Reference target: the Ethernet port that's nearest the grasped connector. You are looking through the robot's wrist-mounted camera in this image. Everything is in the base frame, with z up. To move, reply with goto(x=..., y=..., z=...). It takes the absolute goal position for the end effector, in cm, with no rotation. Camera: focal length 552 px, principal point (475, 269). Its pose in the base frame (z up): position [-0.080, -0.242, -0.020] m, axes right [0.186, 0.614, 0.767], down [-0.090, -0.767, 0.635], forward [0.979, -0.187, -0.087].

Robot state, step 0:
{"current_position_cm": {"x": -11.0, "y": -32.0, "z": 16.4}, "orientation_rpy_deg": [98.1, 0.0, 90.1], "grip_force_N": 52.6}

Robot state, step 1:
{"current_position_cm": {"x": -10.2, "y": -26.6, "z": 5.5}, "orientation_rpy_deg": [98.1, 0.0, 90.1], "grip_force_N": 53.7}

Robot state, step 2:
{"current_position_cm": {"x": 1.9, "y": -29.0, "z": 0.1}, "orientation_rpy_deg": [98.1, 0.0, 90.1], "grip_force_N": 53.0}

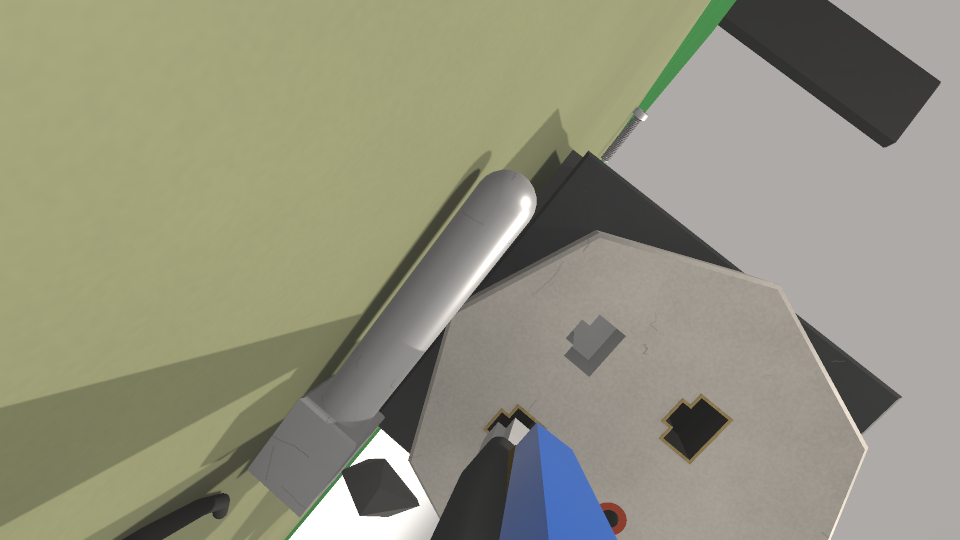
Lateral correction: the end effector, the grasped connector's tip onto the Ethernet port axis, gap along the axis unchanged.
goto(x=1.9, y=-29.0, z=0.1)
